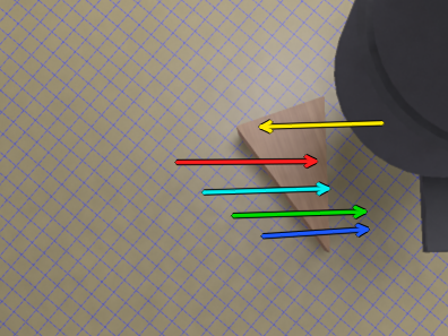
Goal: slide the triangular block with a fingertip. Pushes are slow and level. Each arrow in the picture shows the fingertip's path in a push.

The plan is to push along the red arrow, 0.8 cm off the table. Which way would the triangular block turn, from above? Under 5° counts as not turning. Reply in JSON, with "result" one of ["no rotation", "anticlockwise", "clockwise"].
{"result": "clockwise"}
